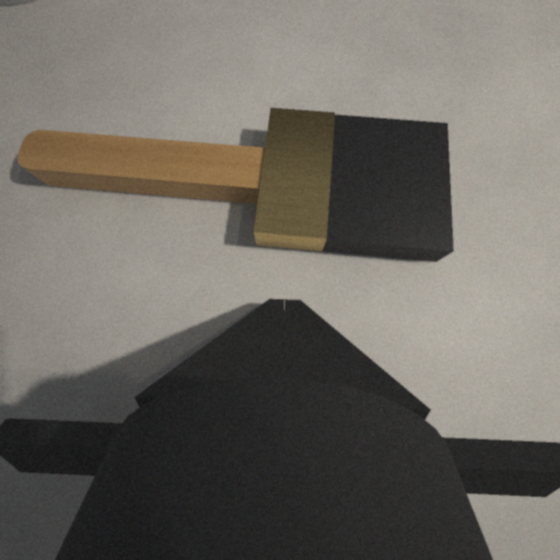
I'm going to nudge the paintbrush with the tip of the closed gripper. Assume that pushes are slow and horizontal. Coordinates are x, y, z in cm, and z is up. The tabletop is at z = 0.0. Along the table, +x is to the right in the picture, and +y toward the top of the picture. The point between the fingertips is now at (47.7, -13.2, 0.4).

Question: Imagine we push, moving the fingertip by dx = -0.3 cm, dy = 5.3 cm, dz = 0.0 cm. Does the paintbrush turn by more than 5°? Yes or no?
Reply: No

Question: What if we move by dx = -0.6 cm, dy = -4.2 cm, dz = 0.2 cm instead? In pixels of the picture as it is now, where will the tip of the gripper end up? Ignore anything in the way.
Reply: (267, 434)

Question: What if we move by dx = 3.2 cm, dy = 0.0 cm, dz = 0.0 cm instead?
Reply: (371, 307)

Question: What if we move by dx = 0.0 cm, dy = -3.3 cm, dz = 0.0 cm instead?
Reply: (285, 405)

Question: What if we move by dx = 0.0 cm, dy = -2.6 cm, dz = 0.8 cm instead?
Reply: (285, 383)

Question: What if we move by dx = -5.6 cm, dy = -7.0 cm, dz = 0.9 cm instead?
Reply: (86, 549)
